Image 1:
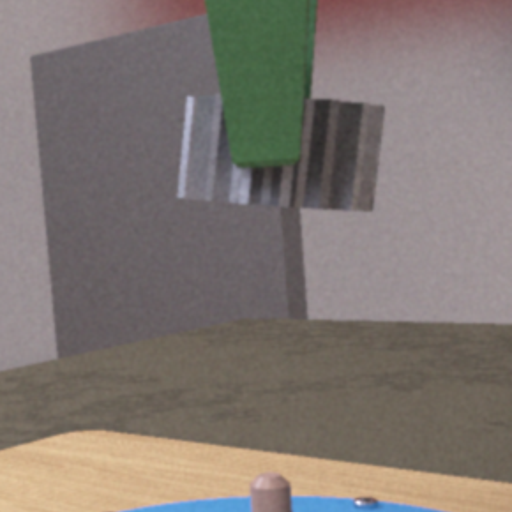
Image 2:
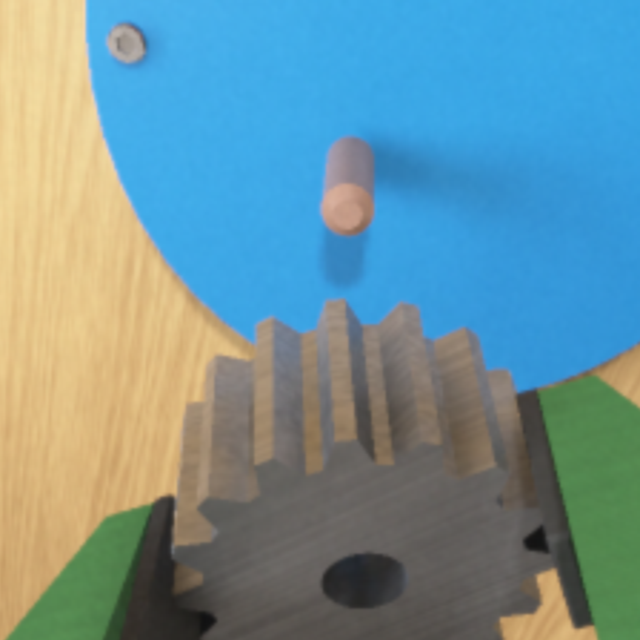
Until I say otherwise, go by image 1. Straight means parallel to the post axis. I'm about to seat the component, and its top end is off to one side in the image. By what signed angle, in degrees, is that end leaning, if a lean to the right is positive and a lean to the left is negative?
10°
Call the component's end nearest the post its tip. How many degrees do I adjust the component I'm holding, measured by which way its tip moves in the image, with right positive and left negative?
10°
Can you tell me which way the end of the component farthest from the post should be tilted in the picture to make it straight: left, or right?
Left
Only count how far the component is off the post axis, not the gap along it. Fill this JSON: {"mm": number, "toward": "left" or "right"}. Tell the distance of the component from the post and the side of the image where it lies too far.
{"mm": 5.1, "toward": "right"}
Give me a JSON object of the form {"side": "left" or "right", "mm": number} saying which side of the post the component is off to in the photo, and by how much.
{"side": "right", "mm": 5.1}
